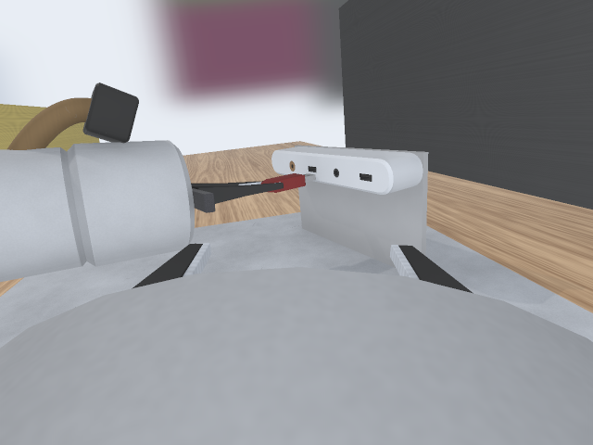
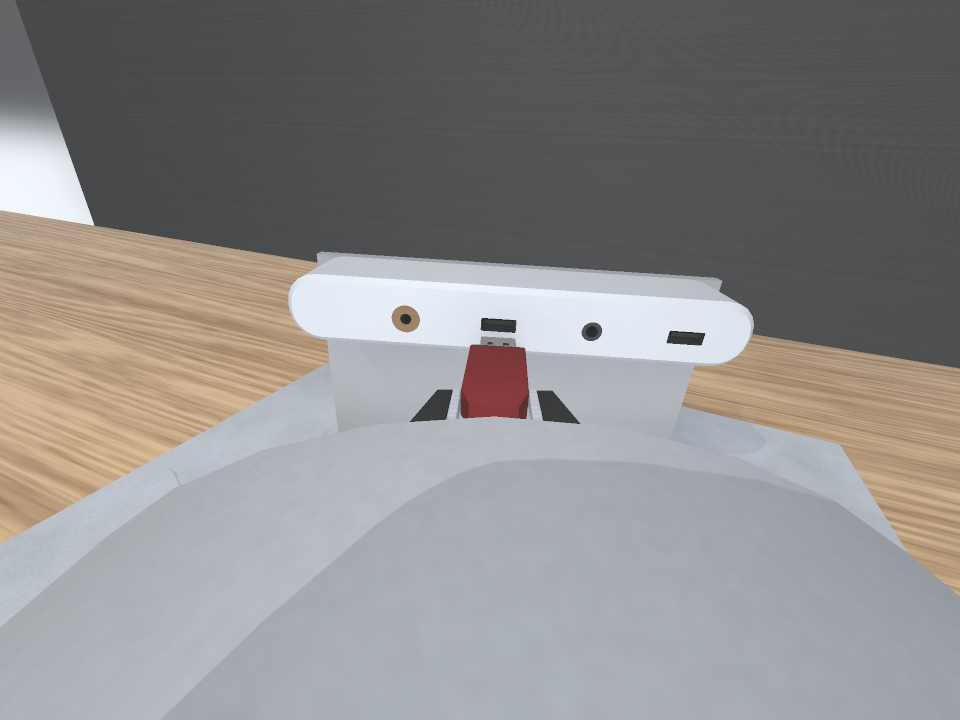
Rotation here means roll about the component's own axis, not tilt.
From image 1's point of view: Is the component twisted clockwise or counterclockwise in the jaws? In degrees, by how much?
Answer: Clockwise, 3 degrees
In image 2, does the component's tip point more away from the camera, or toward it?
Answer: Away
